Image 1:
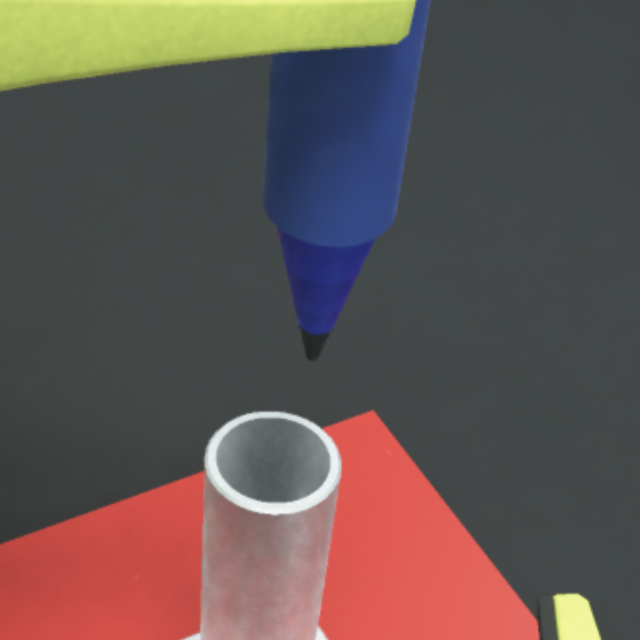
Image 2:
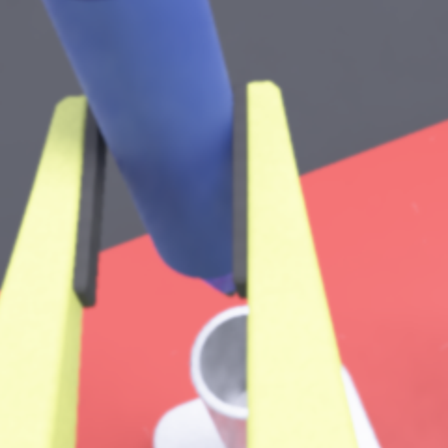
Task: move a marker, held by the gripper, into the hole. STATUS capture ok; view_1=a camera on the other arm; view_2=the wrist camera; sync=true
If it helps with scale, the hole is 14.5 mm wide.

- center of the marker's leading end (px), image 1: [312, 356]
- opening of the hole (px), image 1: [273, 459]
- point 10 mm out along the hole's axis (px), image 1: [278, 402]
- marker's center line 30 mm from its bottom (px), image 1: [337, 129]
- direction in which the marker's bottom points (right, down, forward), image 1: [-0.10, 0.57, 0.81]
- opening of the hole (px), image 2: [247, 359]
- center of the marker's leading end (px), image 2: [230, 293]
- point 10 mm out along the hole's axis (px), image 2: [238, 336]
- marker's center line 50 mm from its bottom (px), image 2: [166, 108]
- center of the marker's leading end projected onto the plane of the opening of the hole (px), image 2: [246, 336]
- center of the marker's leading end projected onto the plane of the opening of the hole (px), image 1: [301, 456]
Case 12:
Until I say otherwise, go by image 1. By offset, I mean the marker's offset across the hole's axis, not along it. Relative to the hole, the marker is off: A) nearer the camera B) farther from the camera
B
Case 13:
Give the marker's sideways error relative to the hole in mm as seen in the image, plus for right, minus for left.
+3.4 mm
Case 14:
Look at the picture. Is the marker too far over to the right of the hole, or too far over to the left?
right
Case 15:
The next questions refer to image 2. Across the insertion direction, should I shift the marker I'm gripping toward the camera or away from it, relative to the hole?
I should shift it toward the camera.
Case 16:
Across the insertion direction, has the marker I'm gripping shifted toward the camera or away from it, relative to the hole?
It has shifted away from the camera.
